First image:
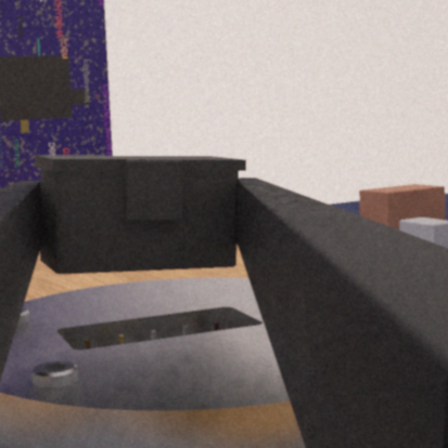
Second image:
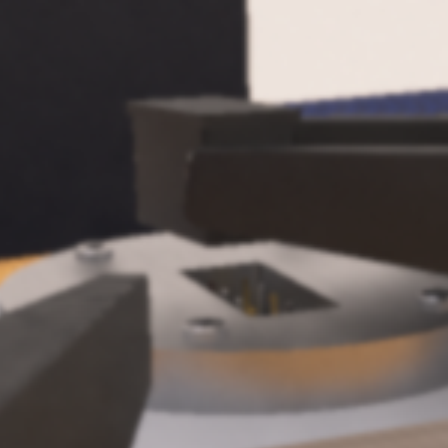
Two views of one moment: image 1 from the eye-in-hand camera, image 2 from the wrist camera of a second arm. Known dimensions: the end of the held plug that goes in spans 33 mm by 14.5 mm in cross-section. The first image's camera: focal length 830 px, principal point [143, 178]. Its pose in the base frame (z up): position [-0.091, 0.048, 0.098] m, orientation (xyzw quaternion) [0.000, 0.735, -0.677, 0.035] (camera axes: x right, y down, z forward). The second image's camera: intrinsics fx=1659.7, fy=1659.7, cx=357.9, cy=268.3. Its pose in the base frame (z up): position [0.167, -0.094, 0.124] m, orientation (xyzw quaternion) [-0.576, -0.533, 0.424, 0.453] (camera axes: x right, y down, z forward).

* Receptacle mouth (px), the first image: [159, 326]
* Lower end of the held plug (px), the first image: [137, 264]
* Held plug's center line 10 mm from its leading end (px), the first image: [138, 208]
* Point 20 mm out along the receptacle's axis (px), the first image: [153, 211]
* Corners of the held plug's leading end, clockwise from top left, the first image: [38, 260], [207, 254], [239, 267], [55, 275]
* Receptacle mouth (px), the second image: [255, 287]
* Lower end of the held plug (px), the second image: [215, 230]
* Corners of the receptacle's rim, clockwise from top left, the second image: [174, 270], [260, 261], [344, 306], [251, 318]
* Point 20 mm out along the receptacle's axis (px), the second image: [253, 160]
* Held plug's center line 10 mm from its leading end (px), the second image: [212, 165]
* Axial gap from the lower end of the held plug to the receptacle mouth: 10.0 mm
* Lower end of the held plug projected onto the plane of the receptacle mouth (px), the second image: [216, 294]
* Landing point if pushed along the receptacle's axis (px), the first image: [140, 318]

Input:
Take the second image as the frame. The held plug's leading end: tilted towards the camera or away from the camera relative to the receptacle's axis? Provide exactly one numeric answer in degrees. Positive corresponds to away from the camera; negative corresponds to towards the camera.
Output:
-4

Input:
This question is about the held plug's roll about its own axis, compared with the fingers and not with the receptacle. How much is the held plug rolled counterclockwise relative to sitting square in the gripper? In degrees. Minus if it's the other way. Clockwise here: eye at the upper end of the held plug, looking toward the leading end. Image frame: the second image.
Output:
18

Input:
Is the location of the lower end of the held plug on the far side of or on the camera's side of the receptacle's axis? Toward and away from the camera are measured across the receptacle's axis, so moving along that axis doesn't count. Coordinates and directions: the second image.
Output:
Camera's side

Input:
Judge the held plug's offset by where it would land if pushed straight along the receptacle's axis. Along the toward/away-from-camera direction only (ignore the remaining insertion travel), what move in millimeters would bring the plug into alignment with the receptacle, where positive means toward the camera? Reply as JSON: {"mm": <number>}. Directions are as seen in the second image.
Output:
{"mm": -3.5}

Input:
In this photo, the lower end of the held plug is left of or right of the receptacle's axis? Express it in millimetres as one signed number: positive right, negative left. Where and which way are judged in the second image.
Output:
-6.1

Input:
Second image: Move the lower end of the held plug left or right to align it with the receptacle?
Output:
Right

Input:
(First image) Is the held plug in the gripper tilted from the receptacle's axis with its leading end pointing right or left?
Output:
Left

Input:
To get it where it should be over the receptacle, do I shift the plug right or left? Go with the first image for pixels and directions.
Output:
right

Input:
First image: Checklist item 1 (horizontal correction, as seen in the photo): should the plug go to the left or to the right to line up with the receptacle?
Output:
Right
